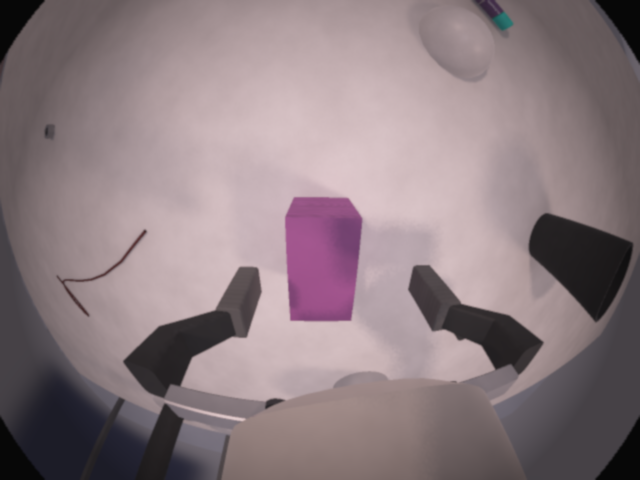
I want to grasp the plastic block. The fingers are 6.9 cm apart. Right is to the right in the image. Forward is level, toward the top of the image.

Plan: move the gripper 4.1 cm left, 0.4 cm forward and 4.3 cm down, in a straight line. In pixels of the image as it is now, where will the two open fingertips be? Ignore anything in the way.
(213, 238) and (319, 238)

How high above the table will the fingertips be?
1.9 cm

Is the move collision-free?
No
